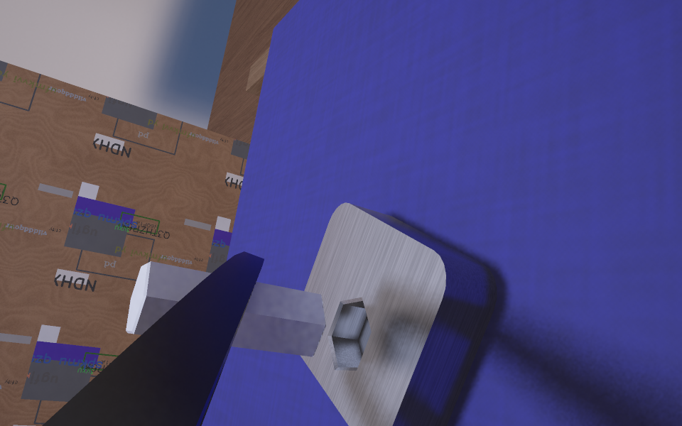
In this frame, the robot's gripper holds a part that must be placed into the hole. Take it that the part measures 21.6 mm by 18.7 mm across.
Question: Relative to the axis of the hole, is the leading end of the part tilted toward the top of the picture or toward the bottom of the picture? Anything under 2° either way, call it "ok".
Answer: ok
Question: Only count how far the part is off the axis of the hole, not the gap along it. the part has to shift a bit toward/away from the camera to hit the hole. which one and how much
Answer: away, 4.1 mm
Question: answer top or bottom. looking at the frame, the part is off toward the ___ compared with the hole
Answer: top
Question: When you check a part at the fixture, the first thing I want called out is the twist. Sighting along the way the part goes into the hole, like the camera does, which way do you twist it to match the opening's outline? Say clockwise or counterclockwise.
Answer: counterclockwise
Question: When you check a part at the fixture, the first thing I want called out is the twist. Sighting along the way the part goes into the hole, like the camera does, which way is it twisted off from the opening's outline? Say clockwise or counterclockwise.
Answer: clockwise
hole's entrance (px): (348, 333)
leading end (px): (310, 325)
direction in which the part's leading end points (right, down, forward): [0.85, 0.24, 0.46]
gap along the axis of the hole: 16.7 mm
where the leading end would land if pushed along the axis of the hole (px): (355, 332)
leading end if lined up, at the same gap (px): (304, 327)
